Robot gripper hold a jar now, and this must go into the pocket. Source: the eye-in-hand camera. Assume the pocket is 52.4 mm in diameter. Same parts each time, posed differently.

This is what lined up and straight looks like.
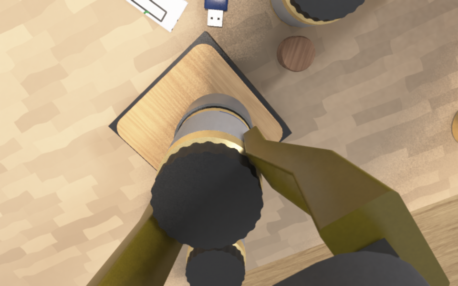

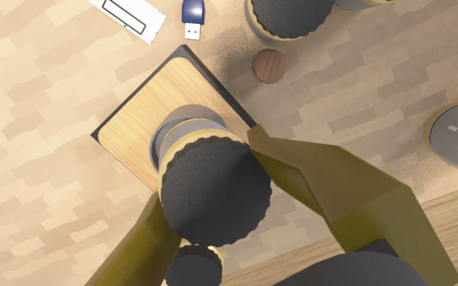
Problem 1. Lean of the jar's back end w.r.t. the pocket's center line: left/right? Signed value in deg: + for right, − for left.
+10
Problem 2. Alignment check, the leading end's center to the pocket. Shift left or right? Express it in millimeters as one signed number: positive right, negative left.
-7
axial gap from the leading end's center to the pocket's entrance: 9 mm

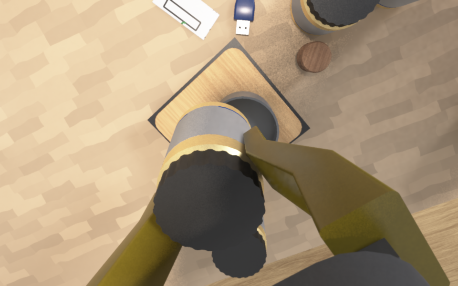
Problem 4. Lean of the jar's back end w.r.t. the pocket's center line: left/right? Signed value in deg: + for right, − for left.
+4
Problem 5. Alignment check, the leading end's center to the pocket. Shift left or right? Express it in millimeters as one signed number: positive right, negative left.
+19
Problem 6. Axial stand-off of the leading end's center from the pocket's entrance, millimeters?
Hard to tell from nearly end-on: about 29 to 52 mm. A side view would help.

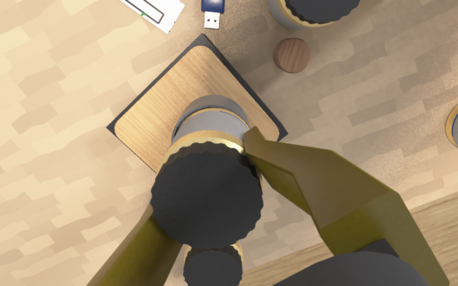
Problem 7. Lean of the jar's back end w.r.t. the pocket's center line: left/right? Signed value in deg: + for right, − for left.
-1
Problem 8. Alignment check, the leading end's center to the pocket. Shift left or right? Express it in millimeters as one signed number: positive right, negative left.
-2
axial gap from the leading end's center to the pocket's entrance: 3 mm

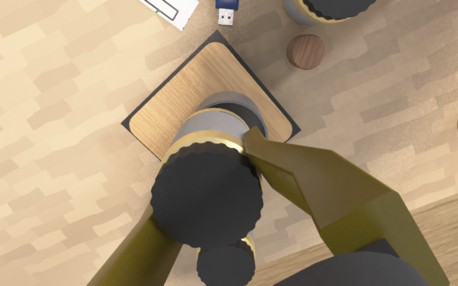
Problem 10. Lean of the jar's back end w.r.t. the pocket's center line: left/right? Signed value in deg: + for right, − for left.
0
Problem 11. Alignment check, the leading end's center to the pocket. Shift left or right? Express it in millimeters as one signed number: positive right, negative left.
+8
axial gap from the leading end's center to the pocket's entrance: 5 mm

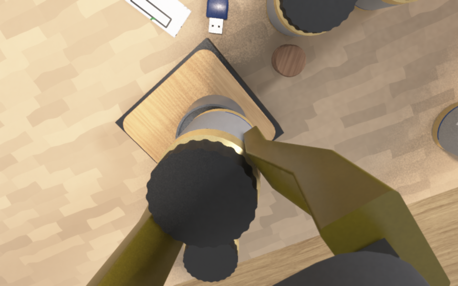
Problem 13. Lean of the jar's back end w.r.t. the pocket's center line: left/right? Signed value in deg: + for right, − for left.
-6
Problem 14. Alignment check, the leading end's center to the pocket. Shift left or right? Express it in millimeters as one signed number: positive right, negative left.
-7
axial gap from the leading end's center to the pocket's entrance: 20 mm

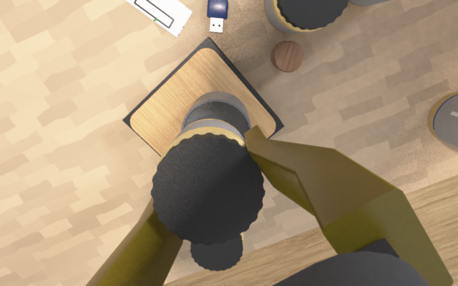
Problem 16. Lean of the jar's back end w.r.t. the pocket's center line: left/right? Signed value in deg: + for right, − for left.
+2
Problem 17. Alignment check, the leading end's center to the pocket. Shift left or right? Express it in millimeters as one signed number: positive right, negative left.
+2
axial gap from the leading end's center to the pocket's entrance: 32 mm
